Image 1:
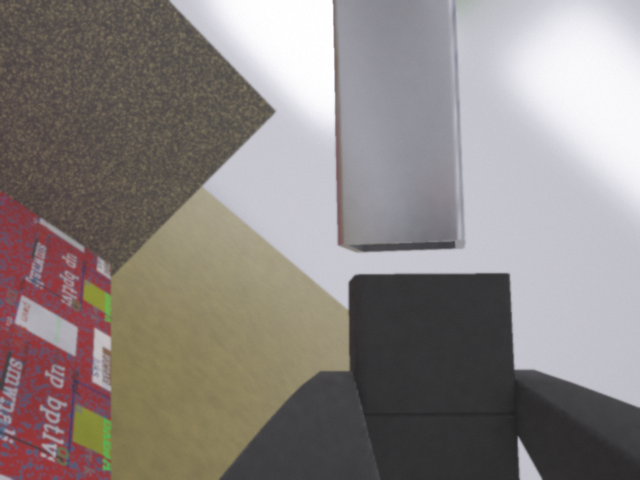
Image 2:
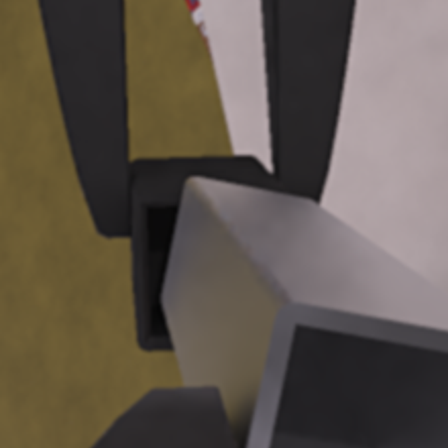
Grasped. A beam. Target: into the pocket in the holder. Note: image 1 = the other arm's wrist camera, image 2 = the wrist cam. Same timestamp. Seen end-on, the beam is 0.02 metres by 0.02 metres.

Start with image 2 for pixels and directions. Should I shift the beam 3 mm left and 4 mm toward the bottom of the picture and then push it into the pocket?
Not yet. Swing the beam's tail end 2 degrees toward the bottom of the picture, pivoting on its tip. Turn it 13 degrees counterclockwise, as seen from its tail end. Then make that move, and slide it straight in.
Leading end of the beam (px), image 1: x=404, y=247
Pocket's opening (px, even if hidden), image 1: x=420, y=278
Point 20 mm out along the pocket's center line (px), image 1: x=417, y=167
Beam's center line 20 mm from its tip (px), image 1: x=401, y=132
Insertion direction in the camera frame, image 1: [0.01, 0.99, -0.13]
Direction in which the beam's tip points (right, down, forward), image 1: [0.02, 1.00, -0.09]
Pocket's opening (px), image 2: x=215, y=271
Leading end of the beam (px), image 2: x=239, y=253
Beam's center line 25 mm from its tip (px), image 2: x=262, y=287
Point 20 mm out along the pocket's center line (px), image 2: x=228, y=304
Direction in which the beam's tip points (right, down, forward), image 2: [-0.07, -0.09, 0.99]
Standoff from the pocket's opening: 5 mm
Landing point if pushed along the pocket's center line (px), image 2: x=235, y=246
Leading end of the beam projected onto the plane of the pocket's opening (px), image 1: x=405, y=277
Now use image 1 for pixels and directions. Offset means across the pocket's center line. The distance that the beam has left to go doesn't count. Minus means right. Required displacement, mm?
-3 mm
